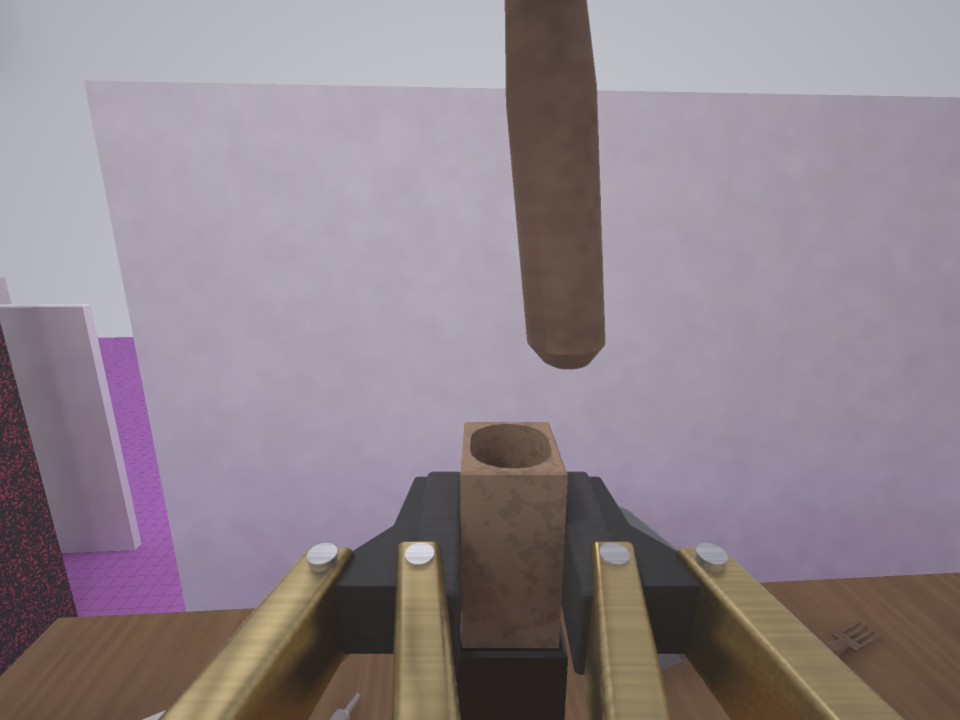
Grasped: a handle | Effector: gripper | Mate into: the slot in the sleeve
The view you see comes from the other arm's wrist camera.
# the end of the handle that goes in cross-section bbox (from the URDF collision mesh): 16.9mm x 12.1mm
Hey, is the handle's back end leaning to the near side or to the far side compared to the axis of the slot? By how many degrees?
near side, 5.2°
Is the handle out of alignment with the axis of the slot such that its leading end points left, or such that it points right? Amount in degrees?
right, 6.0°
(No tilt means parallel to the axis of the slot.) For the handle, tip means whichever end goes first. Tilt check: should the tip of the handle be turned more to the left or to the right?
left
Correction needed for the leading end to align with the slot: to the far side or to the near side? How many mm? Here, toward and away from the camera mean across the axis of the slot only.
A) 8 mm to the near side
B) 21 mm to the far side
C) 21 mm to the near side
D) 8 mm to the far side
A
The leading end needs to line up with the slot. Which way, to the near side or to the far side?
near side
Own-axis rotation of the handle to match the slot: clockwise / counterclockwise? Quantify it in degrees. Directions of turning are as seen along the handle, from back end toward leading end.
clockwise, 27.2°
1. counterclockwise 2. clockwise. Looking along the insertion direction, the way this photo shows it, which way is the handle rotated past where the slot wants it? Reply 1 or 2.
1
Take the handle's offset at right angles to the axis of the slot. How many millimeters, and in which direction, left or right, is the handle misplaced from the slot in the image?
10 mm, right
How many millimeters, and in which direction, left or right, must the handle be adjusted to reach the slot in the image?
10 mm, left
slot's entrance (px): (509, 443)
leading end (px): (566, 361)
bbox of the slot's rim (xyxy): [470, 424, 551, 468]
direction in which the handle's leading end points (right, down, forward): [0.12, 0.94, 0.33]
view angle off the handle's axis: 69.9°
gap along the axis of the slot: 14 mm
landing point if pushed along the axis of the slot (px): (562, 429)
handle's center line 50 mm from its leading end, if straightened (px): (579, 77)
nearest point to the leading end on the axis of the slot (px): (511, 371)
